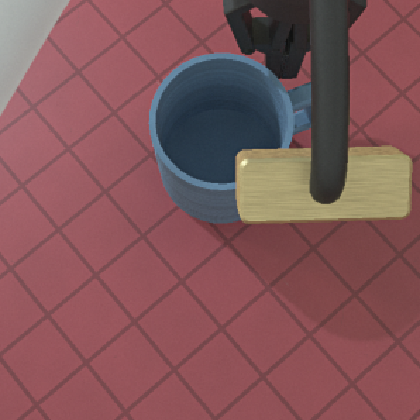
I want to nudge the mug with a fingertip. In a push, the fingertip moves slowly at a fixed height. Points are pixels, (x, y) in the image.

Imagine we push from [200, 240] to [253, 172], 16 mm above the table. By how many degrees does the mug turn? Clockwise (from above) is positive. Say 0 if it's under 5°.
-29
